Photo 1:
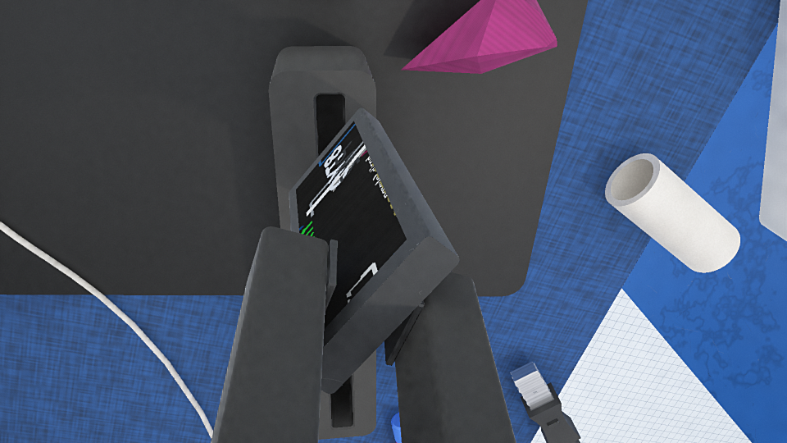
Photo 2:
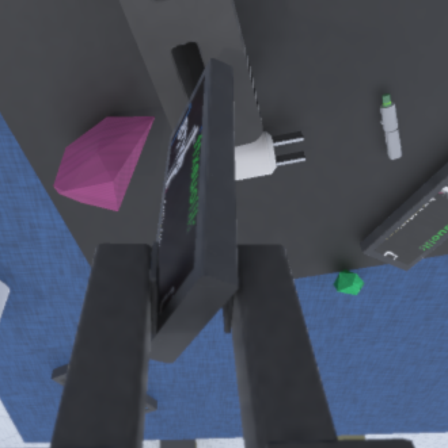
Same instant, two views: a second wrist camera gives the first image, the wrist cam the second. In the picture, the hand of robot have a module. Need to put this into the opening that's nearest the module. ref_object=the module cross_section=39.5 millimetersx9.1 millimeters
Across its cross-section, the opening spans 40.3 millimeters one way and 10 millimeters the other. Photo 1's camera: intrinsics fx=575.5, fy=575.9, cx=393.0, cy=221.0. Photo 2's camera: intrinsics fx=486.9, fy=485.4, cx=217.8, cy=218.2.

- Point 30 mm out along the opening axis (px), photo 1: x=334, y=185
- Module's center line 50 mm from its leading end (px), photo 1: x=350, y=221
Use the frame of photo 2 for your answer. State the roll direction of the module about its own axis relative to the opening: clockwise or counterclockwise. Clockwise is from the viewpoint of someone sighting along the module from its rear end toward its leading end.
Clockwise
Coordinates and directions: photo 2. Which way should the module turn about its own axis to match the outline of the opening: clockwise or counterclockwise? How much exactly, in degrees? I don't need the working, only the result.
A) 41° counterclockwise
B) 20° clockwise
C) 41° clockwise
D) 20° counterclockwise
A
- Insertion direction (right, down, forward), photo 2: [-0.04, -0.69, 0.73]
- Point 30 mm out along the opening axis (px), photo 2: x=200, y=137
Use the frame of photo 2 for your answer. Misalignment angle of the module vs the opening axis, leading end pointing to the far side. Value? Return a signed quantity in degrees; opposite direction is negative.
-3
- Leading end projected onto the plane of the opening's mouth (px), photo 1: x=333, y=150
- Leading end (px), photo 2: x=199, y=105
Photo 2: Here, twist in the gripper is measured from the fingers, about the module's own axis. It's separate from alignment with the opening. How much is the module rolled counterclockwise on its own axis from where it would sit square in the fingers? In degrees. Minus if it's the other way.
-22
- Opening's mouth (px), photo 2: x=199, y=93
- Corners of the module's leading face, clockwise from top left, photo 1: x=360, y=106, x=381, y=123, x=308, y=208, x=287, y=193
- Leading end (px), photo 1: x=333, y=158
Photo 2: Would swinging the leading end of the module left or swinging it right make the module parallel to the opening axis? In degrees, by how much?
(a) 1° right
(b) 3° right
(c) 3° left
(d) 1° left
c
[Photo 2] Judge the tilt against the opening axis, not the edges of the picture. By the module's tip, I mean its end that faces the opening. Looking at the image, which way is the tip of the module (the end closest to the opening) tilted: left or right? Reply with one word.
right
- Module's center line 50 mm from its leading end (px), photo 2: x=193, y=197
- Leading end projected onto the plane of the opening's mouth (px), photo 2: x=199, y=94
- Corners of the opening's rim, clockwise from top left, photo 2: x=169, y=49, x=196, y=41, x=225, y=132, x=202, y=138
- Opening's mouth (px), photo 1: x=332, y=151
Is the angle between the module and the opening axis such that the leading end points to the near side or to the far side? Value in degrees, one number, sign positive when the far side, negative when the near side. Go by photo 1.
1
